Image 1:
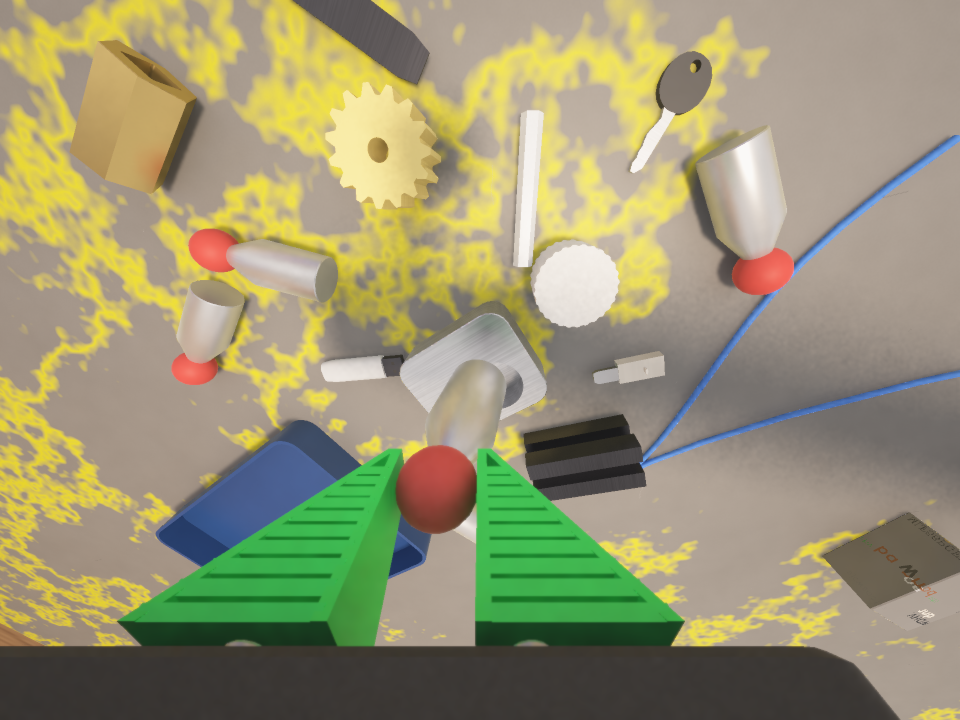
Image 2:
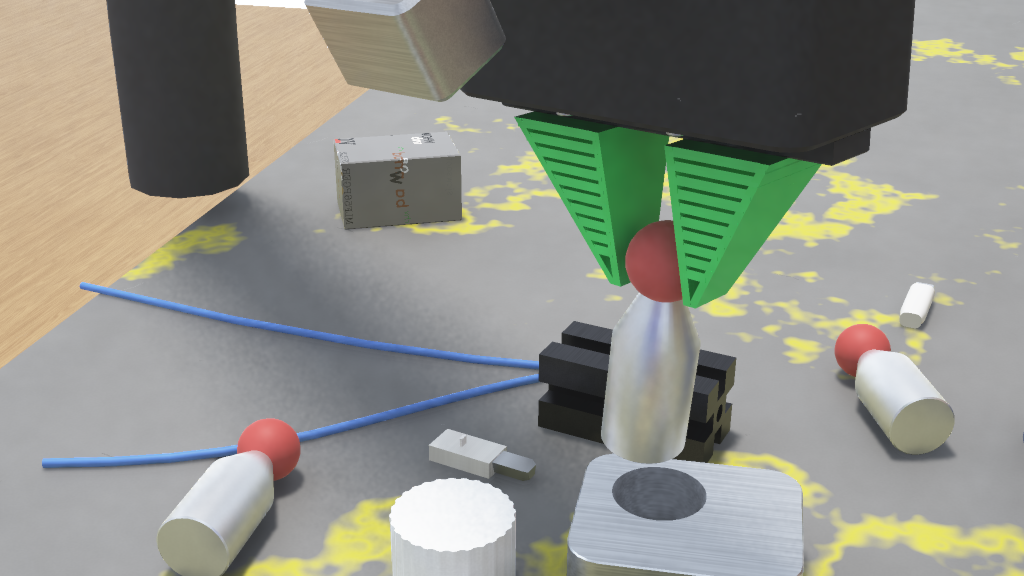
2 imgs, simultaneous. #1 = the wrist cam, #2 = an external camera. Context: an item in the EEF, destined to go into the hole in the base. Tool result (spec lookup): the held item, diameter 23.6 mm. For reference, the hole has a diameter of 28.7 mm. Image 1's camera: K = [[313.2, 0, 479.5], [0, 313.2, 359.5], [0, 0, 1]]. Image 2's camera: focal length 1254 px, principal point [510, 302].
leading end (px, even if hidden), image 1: [478, 384]
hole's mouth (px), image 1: [496, 386]
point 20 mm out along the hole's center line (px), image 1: [495, 407]
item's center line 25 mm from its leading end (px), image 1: [465, 417]
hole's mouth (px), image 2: [659, 492]
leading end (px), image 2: [642, 438]
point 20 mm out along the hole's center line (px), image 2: [662, 436]
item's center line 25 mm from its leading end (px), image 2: [652, 364]
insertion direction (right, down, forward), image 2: [0.00, 0.90, 0.43]
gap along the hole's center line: 31 mm
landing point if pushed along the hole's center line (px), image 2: [637, 528]
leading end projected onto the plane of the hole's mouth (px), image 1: [483, 354]
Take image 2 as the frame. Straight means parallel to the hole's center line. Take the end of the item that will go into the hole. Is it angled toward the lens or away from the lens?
Away from the lens
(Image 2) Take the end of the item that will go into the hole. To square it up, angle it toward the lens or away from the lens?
Toward the lens
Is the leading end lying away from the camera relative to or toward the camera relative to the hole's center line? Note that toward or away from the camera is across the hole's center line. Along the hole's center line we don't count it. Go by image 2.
toward
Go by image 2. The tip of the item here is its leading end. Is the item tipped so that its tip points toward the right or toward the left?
Its tip points toward the left.
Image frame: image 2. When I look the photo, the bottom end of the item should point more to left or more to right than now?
right
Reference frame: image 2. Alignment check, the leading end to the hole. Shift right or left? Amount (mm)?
6 mm right
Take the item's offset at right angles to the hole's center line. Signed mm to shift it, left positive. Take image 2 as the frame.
-6 mm
